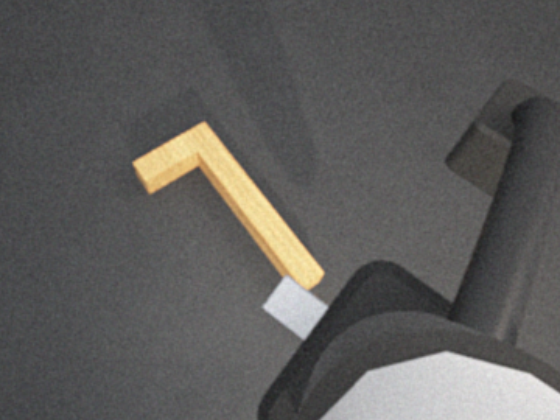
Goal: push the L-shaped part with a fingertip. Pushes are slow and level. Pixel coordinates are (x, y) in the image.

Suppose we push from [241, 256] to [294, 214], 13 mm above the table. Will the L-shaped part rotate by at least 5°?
Yes
